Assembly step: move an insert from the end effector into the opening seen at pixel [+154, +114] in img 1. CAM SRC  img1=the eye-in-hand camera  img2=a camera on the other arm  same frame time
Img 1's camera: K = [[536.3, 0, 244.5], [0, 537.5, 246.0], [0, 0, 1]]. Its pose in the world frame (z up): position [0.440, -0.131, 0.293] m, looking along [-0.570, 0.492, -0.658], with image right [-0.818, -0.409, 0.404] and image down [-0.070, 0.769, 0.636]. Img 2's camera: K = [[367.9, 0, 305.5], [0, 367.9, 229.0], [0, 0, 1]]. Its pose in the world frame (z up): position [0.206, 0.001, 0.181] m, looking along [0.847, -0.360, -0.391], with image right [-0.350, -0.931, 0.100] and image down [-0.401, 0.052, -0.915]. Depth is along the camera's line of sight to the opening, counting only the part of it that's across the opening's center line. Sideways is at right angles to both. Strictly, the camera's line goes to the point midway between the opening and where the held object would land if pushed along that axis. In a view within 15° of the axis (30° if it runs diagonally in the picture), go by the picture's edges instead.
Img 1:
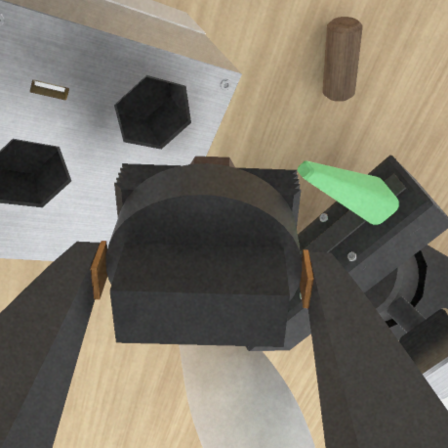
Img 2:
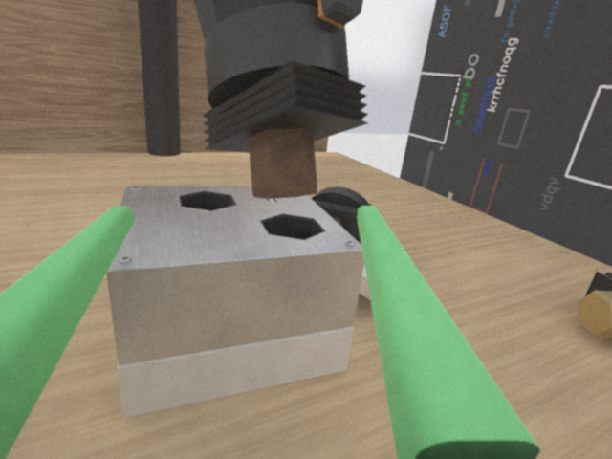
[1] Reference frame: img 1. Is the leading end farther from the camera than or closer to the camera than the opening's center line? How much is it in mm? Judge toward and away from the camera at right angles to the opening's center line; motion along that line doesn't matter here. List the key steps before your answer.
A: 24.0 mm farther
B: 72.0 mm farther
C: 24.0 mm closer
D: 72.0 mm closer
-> Img 1: leading end at (212, 181), opening at (154, 114)
Img 2: leading end at (285, 195), opening at (292, 225)
Let g be the gap along the axis, d the offset away from img 1's camera, and s the offset to the right in img 1
s ≈ 4.8 mm
In img 1 it looks 32.2 mm out along the axis: 0.53 g + 0.85 d - 0.02 s = 32.2
In img 2 it looks 11.4 mm out along the axis: 0.92 g - 0.36 d - 0.13 s = 11.4
Solving: g = 22.5 mm, d = 24.0 mm
Answer: A

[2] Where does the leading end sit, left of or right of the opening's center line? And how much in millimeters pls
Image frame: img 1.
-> right, 4.8 mm

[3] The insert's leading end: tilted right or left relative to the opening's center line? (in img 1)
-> right

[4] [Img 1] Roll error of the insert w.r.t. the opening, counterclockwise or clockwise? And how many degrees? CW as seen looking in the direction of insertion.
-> counterclockwise, 22°

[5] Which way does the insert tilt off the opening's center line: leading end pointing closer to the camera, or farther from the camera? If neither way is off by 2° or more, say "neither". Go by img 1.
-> farther

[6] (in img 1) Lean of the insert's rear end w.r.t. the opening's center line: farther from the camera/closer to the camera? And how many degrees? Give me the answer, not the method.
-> closer, 19°
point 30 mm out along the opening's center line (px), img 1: (180, 156)
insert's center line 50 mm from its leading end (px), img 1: (205, 257)
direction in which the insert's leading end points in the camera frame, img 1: [-0.01, -0.56, 0.83]
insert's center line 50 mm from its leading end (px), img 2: (275, 66)
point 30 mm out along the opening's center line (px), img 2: (298, 163)
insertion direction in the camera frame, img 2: [-0.10, 0.91, 0.39]
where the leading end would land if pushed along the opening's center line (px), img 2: (281, 247)
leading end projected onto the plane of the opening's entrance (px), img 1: (192, 151)

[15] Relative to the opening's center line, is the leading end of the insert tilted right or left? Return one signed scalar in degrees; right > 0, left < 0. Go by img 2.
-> 9

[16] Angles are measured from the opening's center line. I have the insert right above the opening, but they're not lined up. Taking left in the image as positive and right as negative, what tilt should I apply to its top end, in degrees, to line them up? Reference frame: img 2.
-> -9°

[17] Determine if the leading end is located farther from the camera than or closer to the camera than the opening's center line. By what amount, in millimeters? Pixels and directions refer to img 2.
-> closer, 24.2 mm

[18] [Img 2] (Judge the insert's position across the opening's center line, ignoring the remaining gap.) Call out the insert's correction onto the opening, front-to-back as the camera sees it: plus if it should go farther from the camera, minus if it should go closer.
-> +24.2 mm
